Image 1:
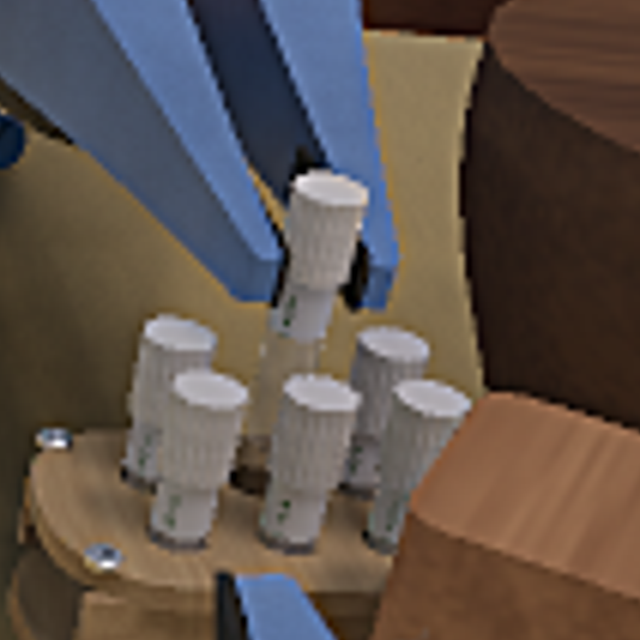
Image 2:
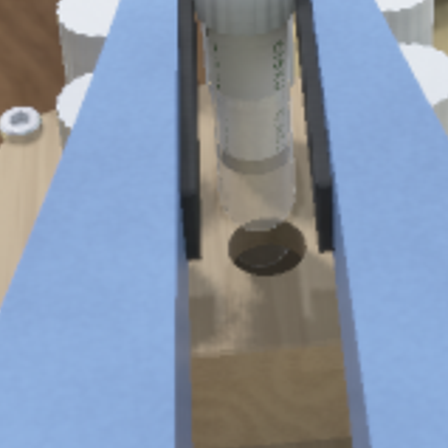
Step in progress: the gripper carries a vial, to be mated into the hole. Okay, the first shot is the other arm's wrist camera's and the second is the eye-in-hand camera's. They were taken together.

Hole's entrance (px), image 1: [255, 481]
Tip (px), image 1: [265, 448]
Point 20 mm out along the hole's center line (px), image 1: [283, 359]
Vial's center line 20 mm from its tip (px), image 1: [296, 327]
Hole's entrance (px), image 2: [267, 246]
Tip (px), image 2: [259, 220]
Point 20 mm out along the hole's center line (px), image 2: [259, 112]
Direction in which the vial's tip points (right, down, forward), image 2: [0.06, 0.84, 0.54]
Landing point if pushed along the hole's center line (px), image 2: [260, 252]
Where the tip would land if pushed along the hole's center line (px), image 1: [258, 478]
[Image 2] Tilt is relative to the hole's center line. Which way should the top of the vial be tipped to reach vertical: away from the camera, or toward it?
toward
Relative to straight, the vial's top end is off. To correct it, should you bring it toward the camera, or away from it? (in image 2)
toward
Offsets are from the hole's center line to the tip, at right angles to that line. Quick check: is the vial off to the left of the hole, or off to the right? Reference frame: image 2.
It's off to the left.
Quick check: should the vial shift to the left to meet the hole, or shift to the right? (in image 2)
It should shift to the right.
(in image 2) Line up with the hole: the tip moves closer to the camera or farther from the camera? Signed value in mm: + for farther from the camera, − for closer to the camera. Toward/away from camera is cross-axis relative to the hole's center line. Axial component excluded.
+1
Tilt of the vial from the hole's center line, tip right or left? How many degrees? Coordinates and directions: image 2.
0°
